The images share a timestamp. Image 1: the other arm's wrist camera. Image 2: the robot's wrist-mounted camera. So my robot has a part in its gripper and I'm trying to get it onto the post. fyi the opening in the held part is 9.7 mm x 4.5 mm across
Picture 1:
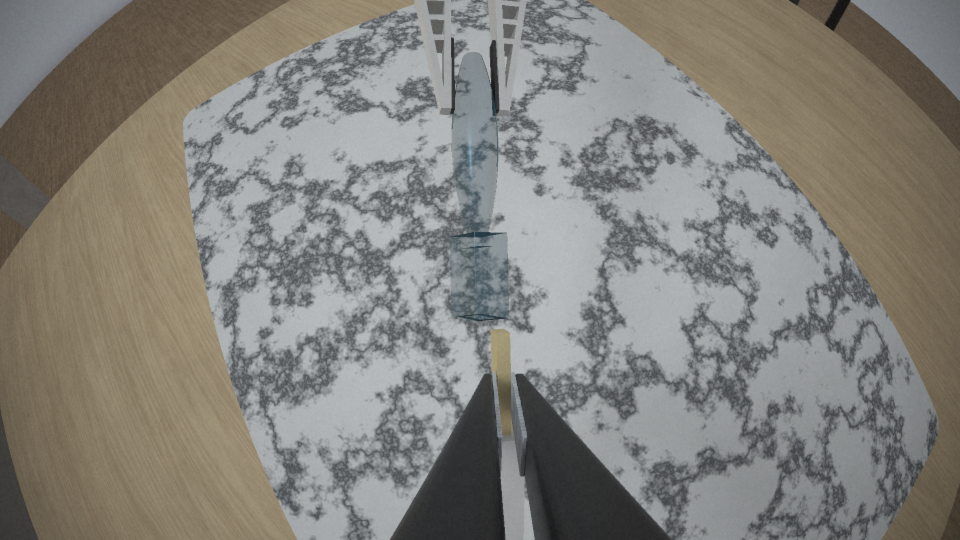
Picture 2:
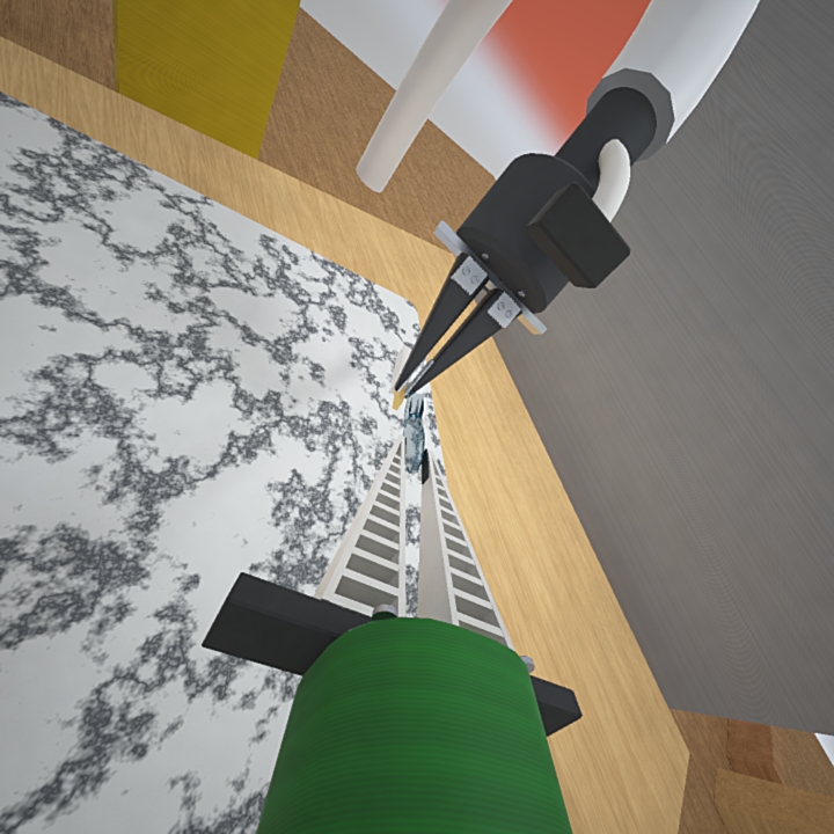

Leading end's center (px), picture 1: [479, 317]
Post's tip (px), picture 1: [500, 330]
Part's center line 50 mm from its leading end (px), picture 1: [474, 140]
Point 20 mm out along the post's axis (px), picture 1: [498, 264]
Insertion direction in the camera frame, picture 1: [0.03, 1.00, 0.00]
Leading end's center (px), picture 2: [413, 402]
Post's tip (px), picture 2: [397, 404]
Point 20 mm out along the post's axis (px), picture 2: [396, 417]
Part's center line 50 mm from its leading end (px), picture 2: [413, 439]
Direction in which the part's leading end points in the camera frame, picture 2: [-0.01, -0.44, 0.90]
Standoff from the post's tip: 5 mm
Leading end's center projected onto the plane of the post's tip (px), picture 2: [413, 399]
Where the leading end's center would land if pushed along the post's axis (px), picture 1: [480, 336]

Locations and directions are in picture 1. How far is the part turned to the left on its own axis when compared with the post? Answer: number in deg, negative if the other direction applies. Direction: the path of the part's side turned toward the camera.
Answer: -20.2

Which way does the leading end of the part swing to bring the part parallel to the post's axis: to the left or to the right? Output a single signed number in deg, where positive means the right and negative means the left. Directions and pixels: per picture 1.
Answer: 0.2

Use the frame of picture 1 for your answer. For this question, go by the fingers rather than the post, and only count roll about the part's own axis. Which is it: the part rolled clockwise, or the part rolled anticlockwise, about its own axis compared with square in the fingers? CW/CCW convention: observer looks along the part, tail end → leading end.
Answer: Anticlockwise

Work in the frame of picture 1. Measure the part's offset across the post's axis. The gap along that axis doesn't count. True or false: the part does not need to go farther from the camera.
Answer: False

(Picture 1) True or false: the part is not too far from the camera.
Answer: True
